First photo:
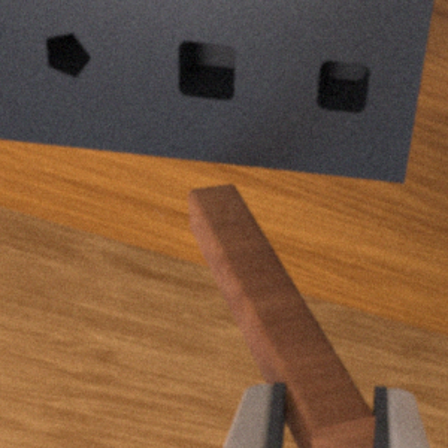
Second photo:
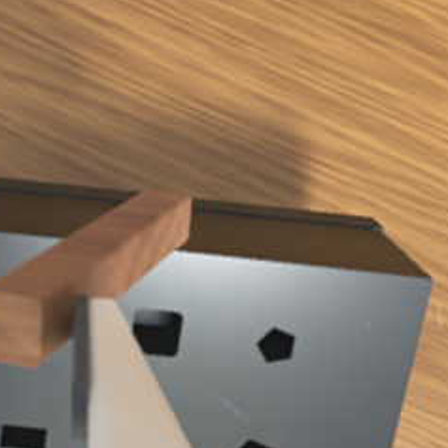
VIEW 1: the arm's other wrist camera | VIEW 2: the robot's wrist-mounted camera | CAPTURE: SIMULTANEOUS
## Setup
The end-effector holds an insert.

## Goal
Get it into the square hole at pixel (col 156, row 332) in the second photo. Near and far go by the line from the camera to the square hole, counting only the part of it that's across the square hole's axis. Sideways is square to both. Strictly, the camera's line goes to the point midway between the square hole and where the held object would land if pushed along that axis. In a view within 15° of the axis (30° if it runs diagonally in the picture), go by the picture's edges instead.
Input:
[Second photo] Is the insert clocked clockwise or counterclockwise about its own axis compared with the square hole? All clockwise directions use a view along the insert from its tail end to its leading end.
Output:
Counterclockwise

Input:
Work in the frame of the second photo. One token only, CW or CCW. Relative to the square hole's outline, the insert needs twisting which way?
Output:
CW

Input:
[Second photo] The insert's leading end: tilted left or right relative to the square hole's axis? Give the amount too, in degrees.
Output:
Right, 20 degrees

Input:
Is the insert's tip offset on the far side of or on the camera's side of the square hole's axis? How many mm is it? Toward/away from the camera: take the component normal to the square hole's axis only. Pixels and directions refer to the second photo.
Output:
Camera's side, 28.8 mm

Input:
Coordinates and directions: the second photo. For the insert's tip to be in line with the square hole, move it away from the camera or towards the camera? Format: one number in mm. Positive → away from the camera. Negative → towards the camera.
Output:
28.8

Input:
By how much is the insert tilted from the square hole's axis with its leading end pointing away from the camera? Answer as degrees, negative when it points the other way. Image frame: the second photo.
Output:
8

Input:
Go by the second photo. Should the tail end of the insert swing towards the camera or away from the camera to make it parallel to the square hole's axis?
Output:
Away
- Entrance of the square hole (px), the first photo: [206, 71]
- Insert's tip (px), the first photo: [213, 208]
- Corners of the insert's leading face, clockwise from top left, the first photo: [187, 189], [236, 183], [237, 226], [190, 233]
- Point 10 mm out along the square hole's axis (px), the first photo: [200, 88]
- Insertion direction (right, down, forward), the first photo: [-0.01, -0.61, 0.79]
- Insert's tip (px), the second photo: [165, 215]
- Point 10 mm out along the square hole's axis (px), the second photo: [159, 349]
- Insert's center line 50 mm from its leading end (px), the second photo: [85, 272]
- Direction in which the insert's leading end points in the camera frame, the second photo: [0.41, -0.26, 0.88]
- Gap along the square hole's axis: 3.8 mm
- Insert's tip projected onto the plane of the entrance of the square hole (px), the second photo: [164, 211]
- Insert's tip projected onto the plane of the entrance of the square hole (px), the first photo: [215, 200]
